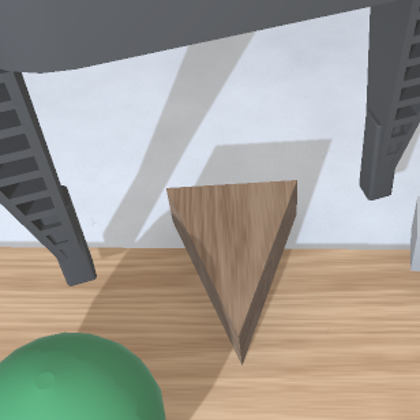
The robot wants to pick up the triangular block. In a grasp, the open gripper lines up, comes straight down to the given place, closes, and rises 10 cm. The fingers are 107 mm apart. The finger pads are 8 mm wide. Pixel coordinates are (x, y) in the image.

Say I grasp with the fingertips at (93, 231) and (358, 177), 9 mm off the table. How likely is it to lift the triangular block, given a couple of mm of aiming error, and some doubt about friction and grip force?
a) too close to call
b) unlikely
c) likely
a
